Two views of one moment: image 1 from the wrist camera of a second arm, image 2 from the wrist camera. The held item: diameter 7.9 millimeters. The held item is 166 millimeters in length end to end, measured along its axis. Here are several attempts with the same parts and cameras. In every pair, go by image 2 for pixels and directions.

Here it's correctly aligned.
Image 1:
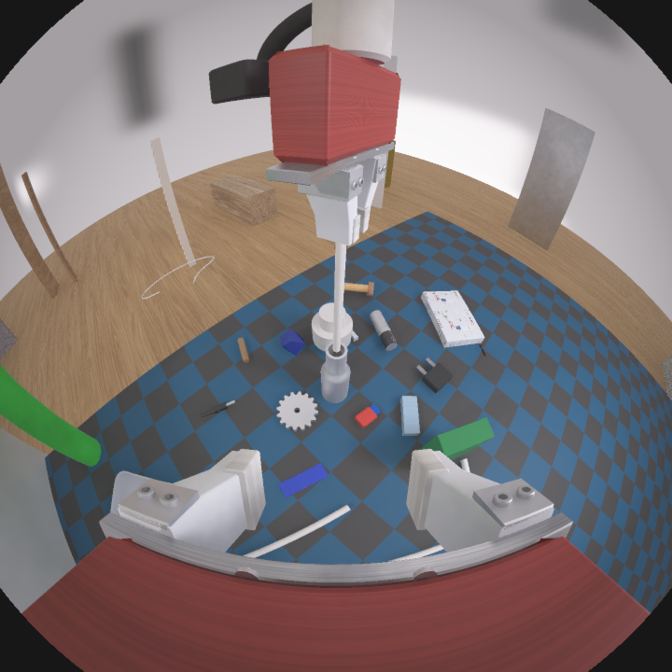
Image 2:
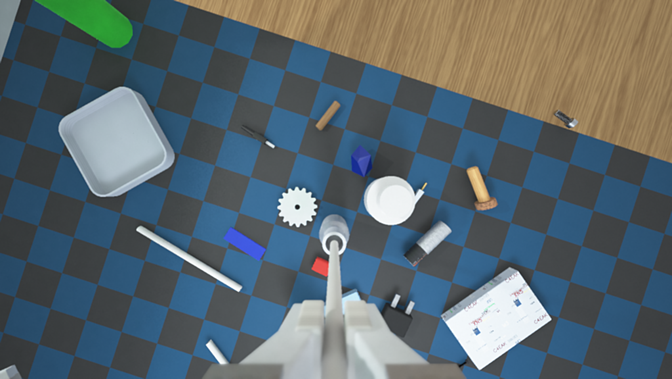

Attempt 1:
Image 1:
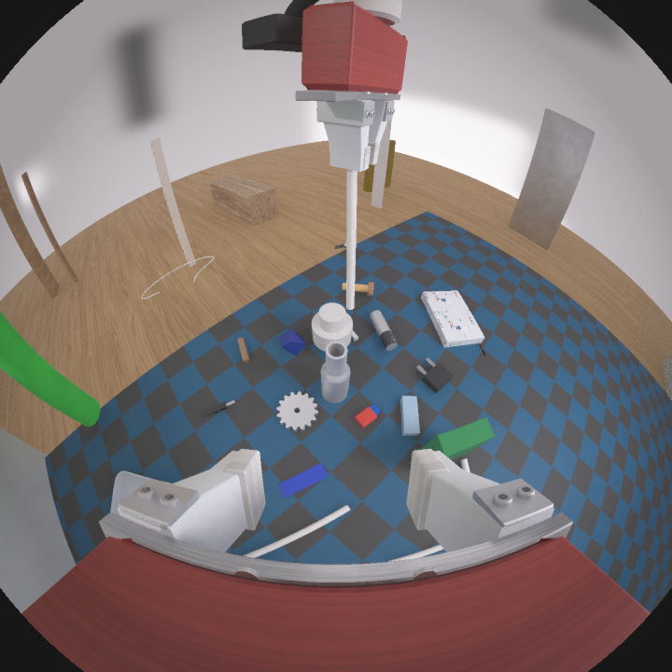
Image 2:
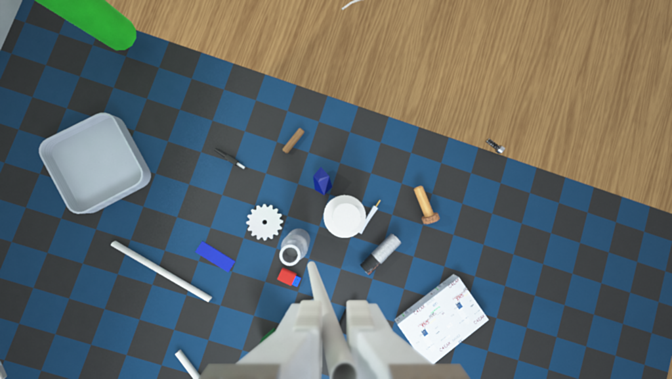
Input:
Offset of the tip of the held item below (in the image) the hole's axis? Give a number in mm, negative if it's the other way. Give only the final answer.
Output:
+1
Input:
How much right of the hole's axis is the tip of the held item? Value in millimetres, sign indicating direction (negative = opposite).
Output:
+26
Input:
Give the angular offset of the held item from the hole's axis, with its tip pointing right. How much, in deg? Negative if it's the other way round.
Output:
-5.6
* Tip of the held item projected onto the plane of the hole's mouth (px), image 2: (313, 255)
